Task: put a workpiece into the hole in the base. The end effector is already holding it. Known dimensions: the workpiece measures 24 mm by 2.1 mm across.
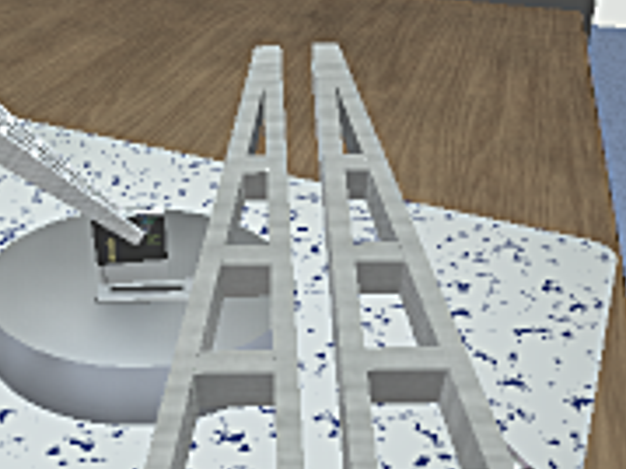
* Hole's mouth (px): [147, 288]
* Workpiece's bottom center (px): [134, 280]
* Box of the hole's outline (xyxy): [109, 284, 184, 293]
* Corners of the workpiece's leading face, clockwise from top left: [100, 281], [168, 275], [169, 279], [100, 286]
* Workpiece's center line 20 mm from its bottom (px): [130, 239]
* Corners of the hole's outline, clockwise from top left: [109, 287], [183, 284], [184, 290], [109, 293]
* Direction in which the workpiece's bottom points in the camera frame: [0.02, 0.79, 0.61]
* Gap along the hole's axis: 0.34 cm
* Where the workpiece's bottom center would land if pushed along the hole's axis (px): [134, 289]

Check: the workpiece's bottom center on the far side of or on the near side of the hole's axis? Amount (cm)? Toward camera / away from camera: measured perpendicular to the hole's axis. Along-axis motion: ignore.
Hard to tell from this view: somewhere between 0.50 cm to the near side and 0.50 cm to the far side. A closer look or another angle would help.

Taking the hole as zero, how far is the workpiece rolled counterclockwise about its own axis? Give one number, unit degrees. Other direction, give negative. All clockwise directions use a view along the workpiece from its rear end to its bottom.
0.0

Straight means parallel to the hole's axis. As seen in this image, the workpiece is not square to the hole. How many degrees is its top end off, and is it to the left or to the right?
4.2 degrees, to the left

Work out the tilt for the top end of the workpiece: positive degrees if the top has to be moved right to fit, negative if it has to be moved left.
+4.2°

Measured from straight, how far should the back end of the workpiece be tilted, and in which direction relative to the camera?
16.5°, away from the camera

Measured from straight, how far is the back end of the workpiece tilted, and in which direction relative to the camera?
16.5°, toward the camera
